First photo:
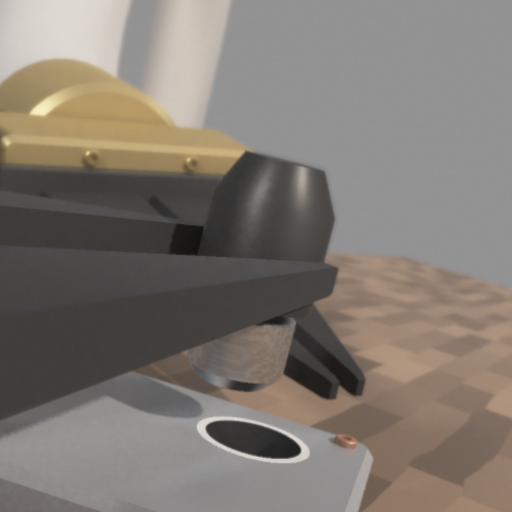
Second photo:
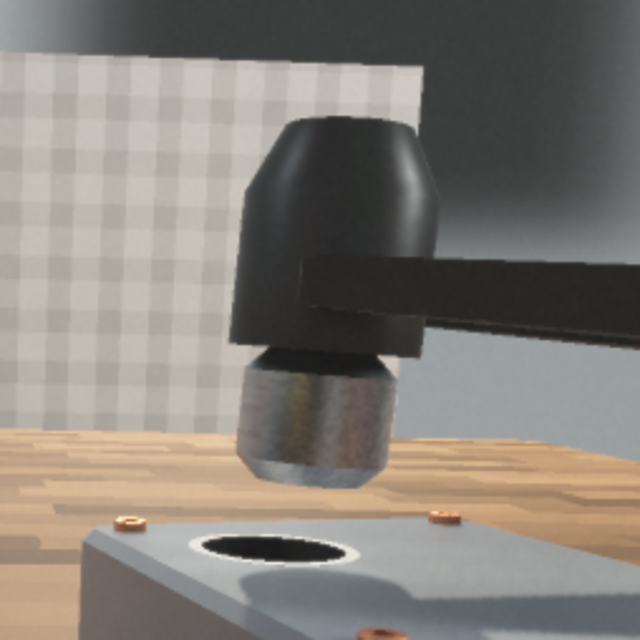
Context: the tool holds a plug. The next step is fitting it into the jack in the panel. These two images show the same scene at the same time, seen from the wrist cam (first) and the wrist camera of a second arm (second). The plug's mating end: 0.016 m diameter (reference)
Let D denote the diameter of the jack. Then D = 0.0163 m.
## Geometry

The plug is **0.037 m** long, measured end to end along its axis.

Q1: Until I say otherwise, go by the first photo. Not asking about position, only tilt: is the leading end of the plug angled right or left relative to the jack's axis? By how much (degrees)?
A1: 1° right

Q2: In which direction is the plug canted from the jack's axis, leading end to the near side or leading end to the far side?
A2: Far side
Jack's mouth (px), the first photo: (253, 438)
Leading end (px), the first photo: (231, 378)
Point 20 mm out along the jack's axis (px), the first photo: (285, 323)
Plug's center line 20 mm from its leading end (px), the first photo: (260, 262)
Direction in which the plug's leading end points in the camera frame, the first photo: [-0.25, 0.96, 0.14]
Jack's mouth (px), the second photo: (272, 548)
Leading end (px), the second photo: (307, 481)
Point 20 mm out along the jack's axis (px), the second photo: (284, 372)
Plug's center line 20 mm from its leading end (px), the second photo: (329, 293)
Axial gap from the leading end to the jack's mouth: 8.6 mm
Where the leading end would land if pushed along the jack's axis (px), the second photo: (301, 559)
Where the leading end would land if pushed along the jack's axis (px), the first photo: (218, 428)
